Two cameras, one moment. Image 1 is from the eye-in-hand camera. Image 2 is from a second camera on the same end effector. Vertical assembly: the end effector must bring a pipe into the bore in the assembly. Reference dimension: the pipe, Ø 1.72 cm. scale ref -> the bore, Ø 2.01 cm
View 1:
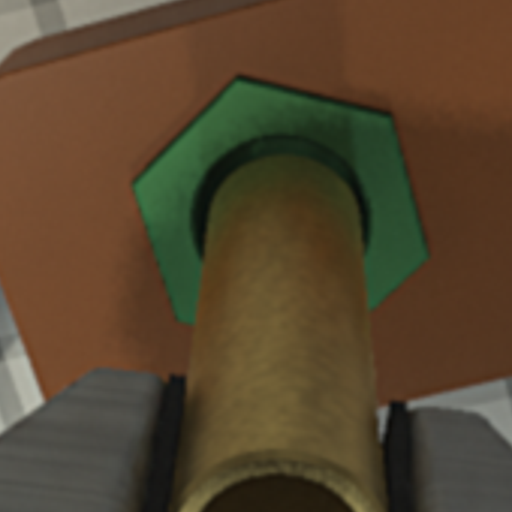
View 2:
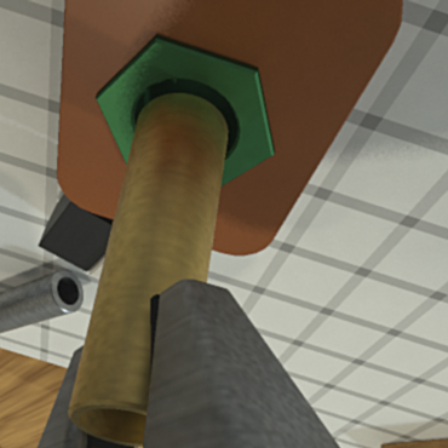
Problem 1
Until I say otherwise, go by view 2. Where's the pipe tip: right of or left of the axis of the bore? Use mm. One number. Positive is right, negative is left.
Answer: -0.3
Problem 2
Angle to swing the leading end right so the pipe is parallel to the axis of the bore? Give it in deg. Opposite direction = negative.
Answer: 5
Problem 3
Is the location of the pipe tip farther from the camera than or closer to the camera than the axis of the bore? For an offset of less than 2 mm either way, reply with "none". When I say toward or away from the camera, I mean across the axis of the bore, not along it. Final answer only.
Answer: none
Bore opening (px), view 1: (280, 222)
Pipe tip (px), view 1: (284, 225)
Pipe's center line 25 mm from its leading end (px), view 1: (282, 331)
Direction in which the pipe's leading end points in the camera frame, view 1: [0.02, -0.39, 0.92]
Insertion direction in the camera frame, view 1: [0.04, -0.32, 0.95]
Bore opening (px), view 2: (184, 127)
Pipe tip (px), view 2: (181, 132)
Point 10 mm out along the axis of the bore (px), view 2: (173, 165)
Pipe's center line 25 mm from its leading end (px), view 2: (161, 238)
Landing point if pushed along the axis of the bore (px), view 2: (184, 125)
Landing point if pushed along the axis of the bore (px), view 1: (284, 219)
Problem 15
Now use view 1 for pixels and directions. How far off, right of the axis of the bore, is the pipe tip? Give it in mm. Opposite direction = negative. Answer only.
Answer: 0.4
